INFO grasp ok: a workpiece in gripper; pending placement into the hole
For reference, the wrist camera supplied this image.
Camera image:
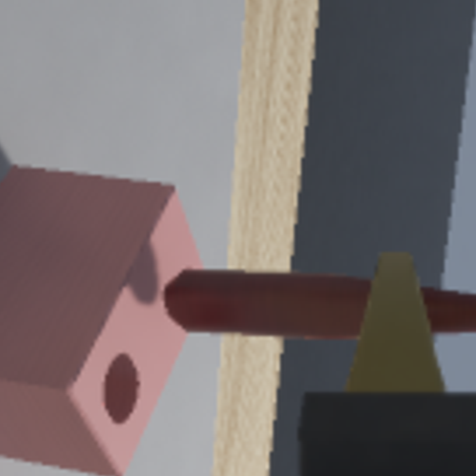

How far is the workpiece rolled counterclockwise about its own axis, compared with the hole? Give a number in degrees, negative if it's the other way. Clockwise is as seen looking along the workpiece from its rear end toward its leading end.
-26

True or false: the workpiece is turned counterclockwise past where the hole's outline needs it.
False

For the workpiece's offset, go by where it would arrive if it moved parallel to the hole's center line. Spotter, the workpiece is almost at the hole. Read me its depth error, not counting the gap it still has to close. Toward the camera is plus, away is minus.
-9.2 mm

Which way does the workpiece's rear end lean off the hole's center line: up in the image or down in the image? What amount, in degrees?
5° up

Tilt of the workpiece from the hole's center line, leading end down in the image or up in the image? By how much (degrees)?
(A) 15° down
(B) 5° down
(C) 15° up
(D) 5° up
B

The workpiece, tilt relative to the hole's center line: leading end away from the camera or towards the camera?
away

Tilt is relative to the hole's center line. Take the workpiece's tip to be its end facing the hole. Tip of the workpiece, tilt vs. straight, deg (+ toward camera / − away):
-7°
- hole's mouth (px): (121, 388)
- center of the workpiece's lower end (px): (171, 299)
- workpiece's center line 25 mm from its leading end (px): (279, 304)
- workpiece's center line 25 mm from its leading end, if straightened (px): (283, 316)
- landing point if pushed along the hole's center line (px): (158, 297)
